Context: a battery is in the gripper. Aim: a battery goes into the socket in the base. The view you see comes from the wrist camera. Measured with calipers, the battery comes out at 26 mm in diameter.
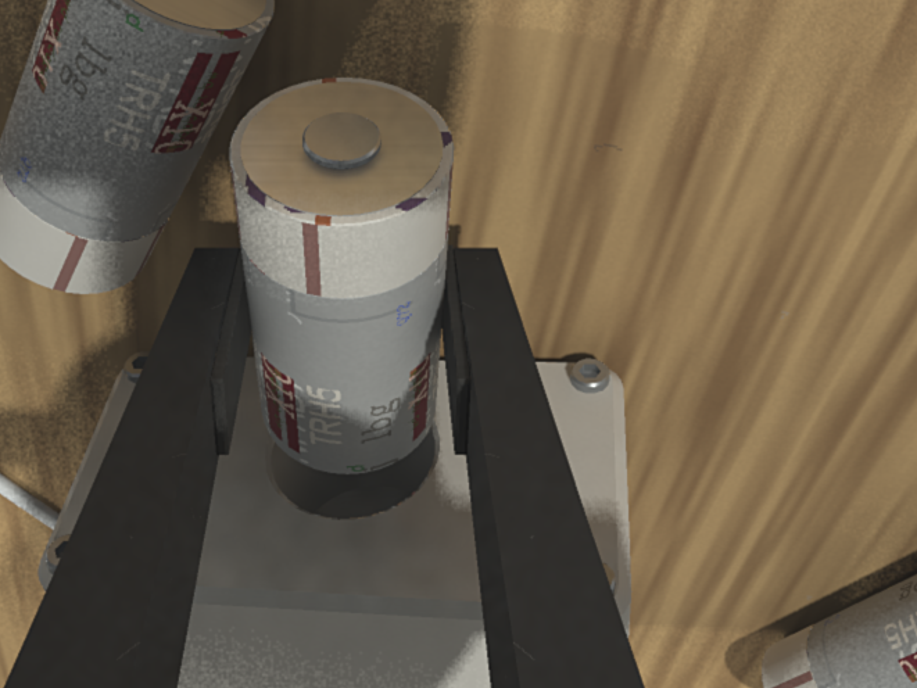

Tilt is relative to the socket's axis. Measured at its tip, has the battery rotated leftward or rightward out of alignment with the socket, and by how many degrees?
Leftward, 5°
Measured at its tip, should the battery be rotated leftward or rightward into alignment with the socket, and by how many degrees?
Rightward, 5°
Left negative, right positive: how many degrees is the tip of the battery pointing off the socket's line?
-5°
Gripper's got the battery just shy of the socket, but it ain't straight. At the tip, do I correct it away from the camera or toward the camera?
Toward
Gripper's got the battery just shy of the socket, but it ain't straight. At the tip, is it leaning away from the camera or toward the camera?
Away
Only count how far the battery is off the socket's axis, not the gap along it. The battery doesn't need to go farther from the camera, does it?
Yes, it does.
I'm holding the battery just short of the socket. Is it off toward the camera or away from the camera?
It's off toward the camera.
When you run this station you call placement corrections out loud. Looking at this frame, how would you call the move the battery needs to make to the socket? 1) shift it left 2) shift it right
1
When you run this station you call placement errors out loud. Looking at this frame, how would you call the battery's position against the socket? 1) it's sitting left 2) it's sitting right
2
